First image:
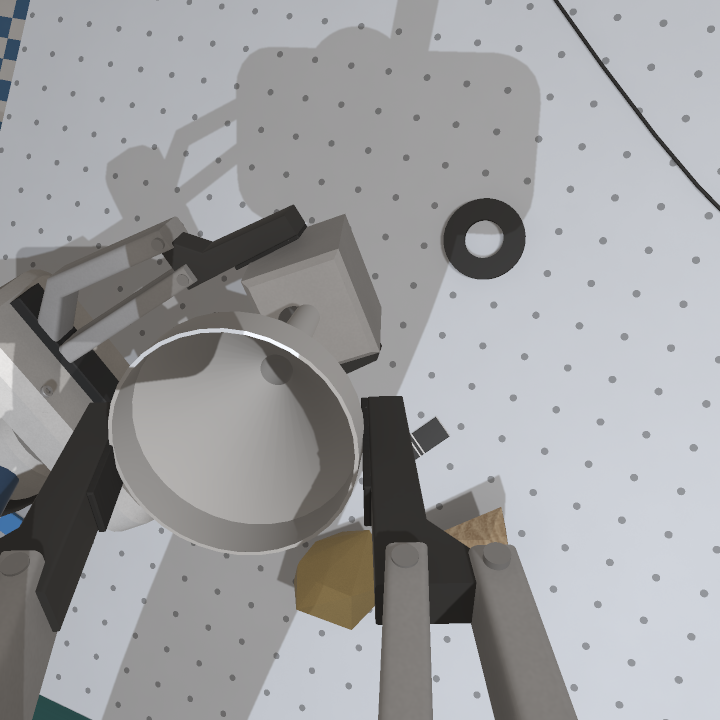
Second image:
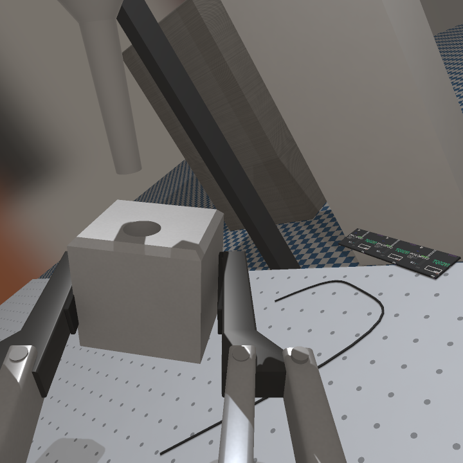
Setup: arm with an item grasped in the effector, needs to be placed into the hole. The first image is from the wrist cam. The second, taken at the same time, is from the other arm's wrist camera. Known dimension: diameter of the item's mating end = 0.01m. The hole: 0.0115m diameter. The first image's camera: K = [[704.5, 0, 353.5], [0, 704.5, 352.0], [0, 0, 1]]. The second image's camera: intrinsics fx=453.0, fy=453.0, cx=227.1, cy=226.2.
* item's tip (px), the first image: [307, 316]
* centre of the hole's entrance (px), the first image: [295, 321]
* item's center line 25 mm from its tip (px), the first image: [290, 345]
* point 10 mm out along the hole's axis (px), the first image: [291, 335]
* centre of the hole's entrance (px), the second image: [142, 228]
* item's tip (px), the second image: [129, 170]
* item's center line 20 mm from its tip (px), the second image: [115, 104]
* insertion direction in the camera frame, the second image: [-0.03, 0.91, 0.42]
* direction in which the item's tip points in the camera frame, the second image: [0.11, 0.90, 0.42]
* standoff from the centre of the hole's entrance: 15.1 mm
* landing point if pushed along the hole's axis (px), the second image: [131, 215]
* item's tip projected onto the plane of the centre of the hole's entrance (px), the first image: [312, 296]
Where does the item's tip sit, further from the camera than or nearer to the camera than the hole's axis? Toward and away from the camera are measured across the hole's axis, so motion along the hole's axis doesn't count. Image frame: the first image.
nearer
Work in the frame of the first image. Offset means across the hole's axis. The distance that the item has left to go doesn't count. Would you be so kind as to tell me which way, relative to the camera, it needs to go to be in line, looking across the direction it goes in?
Away from the camera
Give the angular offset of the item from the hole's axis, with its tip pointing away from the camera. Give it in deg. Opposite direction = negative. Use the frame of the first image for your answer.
6
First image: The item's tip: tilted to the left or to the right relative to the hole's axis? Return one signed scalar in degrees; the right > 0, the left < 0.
6
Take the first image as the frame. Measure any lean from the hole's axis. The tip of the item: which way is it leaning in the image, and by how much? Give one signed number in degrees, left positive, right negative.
-6°
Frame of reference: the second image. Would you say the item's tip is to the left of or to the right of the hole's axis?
left
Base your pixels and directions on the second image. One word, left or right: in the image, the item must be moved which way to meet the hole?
right
